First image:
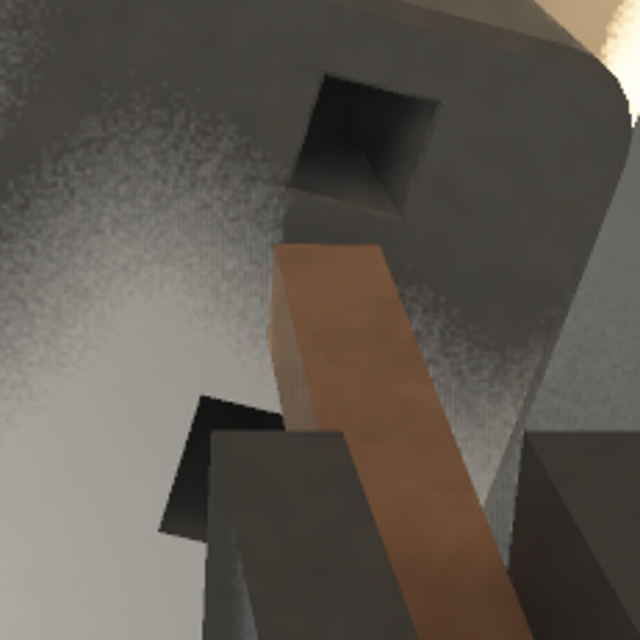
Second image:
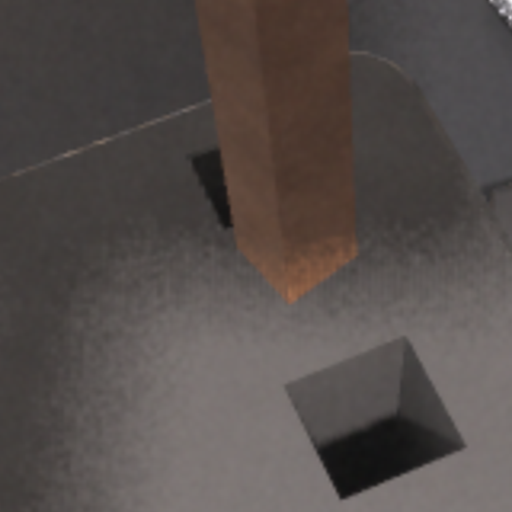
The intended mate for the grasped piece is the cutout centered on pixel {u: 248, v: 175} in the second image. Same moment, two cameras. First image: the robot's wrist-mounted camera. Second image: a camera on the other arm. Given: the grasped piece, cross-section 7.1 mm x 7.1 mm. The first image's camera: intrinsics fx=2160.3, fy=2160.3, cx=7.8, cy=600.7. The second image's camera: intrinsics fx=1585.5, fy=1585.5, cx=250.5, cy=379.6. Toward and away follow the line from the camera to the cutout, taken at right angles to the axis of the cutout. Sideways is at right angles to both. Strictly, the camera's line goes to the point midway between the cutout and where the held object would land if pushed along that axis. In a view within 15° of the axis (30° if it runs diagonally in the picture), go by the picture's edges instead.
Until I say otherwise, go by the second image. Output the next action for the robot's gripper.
Tilt the grasped piece's tail end 2 deg right, pivoting on its tip. Roll it 14 deg clockwise, as seen from its tail end. Shift the grasped piece 3.8 mm left and 9.2 mm to the far side. Then push it straight in.
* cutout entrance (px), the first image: (363, 147)
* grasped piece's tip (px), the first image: (322, 293)
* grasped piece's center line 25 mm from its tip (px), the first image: (360, 423)
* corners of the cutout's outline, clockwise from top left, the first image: (325, 75), (438, 104), (399, 216), (289, 188)
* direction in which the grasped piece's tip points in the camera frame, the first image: [0.04, -0.43, 0.90]
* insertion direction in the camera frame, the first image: [0.00, -0.45, 0.90]
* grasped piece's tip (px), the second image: (296, 253)
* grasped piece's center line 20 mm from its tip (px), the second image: (282, 116)
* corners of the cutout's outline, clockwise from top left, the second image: (189, 156), (272, 125), (309, 194), (225, 227)
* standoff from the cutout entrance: 2.0 mm
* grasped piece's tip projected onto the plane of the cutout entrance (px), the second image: (296, 265)
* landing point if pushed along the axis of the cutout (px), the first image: (319, 284)

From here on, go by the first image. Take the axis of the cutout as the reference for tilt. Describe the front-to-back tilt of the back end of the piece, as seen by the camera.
Leaning toward the camera

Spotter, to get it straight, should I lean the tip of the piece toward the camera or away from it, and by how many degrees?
Toward the camera, 2°

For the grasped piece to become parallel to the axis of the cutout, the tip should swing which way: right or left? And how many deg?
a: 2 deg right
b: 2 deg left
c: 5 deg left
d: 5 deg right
b
